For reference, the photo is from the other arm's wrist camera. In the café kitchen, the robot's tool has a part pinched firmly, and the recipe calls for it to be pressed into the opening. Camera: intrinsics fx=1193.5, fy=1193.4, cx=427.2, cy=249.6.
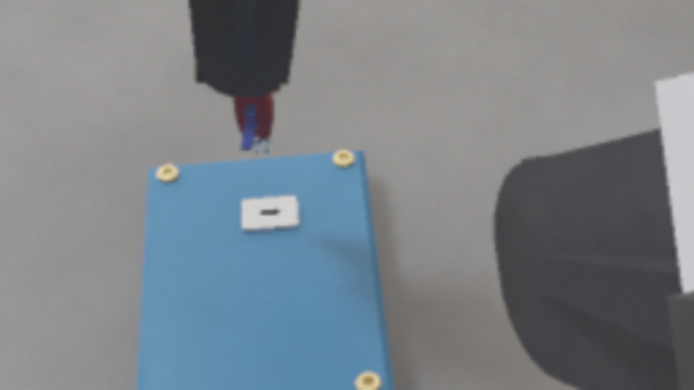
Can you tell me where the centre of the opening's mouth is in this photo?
x=269, y=212
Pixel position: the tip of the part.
x=260, y=150
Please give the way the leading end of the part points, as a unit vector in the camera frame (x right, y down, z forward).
[0.00, 0.64, 0.76]
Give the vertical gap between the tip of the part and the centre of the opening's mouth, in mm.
19.2
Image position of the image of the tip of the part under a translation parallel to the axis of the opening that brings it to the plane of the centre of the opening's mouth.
x=269, y=209
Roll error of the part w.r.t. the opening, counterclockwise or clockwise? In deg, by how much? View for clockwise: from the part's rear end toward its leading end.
Unclear from this view: somewhere between 46° clockwise and 1° clockwise. I'd look again from closer, or from another side.
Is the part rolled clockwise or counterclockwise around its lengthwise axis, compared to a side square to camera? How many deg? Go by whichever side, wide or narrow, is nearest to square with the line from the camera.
Hard to tell from this view: probably between 36° clockwise and 9° counterclockwise. I'd look again from closer, or from another side.
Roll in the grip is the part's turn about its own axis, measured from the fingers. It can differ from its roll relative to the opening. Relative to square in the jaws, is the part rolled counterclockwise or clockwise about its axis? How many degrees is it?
Hard to tell from this view: somewhere between 41° clockwise and 4° counterclockwise. A closer look or another angle would help.
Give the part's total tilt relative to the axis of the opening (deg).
2
